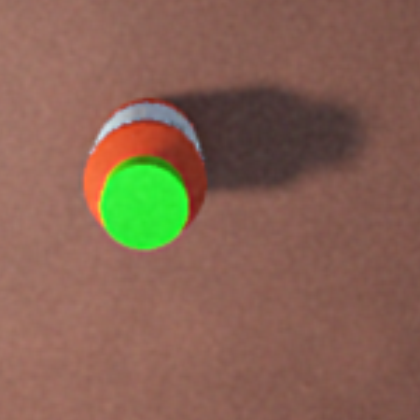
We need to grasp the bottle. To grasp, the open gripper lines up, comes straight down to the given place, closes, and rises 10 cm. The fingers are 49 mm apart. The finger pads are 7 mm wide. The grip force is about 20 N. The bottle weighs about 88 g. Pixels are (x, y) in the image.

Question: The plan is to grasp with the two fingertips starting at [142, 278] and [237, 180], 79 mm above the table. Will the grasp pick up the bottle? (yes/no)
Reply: no
